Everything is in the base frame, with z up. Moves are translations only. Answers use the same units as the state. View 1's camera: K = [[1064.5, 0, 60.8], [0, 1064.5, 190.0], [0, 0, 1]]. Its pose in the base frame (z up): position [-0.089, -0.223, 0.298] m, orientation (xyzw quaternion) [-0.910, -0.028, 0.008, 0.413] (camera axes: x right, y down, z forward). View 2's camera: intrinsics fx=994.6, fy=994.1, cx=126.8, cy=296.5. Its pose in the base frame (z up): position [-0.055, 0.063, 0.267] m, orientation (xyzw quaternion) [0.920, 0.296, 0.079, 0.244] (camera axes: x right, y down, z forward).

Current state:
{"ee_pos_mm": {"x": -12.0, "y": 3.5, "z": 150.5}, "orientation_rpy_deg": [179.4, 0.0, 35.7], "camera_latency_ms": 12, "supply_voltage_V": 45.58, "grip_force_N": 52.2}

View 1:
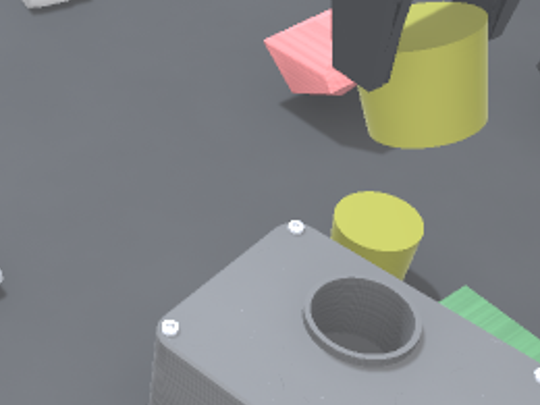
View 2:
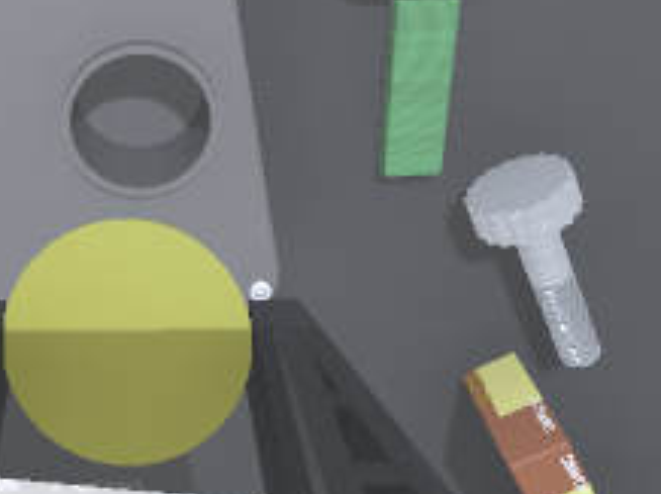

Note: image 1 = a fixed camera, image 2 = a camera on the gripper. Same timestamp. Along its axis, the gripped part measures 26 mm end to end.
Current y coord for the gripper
3.5
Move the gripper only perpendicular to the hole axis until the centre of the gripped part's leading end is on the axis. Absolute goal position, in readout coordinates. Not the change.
{"x": -13.0, "y": 6.8, "z": 150.5}
